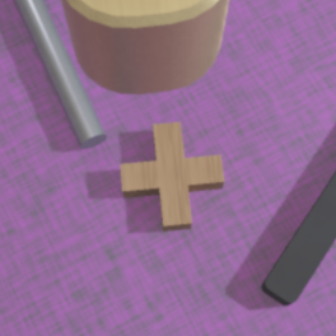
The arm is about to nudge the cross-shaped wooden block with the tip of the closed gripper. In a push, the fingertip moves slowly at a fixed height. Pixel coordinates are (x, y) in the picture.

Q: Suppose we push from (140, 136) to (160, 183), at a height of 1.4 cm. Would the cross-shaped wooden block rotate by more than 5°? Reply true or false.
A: true
